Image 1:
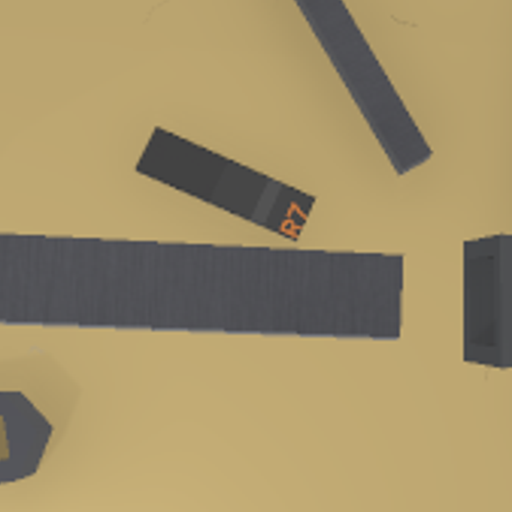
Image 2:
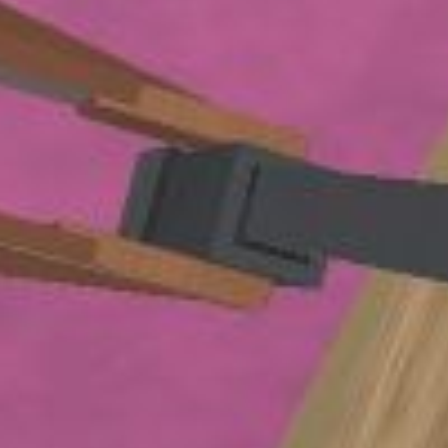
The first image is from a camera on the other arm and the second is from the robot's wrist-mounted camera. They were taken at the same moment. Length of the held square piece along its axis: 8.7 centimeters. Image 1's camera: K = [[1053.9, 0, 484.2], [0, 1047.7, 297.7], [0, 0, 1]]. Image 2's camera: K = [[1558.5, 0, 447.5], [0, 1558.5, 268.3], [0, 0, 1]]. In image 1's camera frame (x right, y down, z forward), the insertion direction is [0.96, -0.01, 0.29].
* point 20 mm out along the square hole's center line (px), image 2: (325, 212)
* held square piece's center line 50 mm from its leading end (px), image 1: (15, 281)
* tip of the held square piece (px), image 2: (286, 209)
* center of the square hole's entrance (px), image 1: (481, 301)
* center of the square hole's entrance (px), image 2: (281, 215)
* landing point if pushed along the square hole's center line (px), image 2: (259, 211)
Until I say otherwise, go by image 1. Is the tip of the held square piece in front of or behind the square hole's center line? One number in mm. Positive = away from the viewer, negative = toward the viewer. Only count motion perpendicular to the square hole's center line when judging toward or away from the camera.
-3.4
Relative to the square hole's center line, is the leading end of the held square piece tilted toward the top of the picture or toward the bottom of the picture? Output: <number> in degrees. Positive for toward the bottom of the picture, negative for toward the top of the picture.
3
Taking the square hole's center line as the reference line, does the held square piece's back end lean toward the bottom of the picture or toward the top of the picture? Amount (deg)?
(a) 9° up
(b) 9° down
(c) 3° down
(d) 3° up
d
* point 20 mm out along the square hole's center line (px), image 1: (343, 302)
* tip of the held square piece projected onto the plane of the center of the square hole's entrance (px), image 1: (488, 298)
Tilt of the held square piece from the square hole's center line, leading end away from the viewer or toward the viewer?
toward
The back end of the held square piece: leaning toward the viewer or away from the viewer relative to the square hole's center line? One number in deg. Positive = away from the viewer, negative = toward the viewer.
8
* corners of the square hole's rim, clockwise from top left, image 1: (468, 259), (494, 255), (494, 346), (469, 343)
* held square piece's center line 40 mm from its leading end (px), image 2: (425, 232)
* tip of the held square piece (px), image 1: (398, 299)
